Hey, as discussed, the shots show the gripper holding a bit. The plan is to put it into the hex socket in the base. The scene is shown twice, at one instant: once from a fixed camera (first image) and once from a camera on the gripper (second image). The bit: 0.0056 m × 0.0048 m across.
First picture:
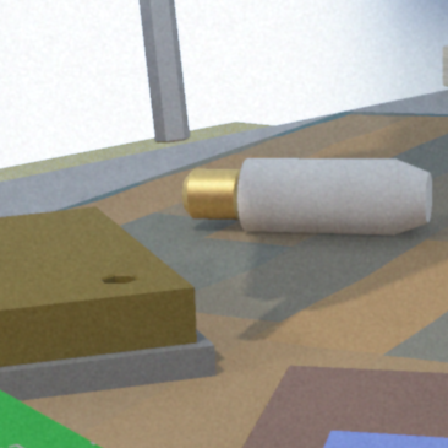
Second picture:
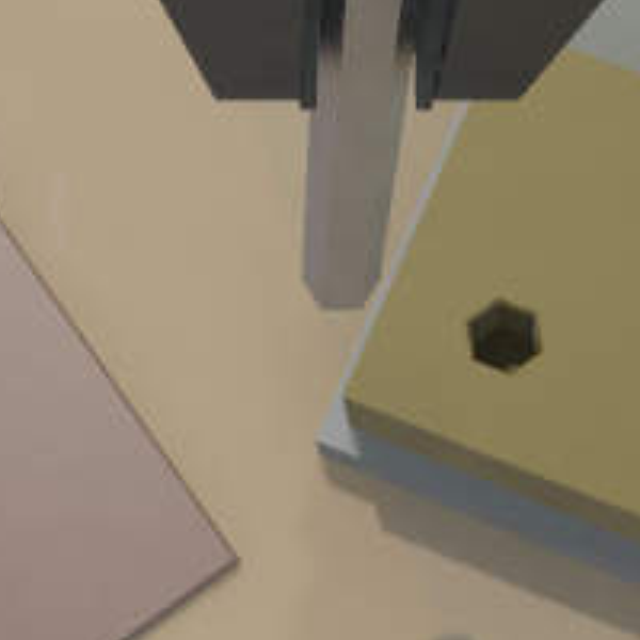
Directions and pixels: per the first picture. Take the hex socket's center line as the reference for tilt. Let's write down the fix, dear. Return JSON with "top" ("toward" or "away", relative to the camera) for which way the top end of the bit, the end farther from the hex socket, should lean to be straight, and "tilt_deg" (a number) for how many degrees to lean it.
{"top": "toward", "tilt_deg": 4}
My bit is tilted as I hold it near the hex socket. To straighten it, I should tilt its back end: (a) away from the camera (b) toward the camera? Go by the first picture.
b
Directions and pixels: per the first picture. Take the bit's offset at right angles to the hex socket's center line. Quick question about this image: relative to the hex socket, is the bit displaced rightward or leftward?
It's displaced rightward.
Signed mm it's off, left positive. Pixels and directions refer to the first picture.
-9.5 mm
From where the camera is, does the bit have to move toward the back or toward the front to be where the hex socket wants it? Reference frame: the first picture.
back
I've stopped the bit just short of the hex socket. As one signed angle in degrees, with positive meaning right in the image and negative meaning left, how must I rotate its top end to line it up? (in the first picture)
4°
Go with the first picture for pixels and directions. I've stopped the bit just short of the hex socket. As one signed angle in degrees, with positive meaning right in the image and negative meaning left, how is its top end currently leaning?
-4°
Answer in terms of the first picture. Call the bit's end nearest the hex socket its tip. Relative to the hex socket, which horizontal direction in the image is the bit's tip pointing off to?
Right
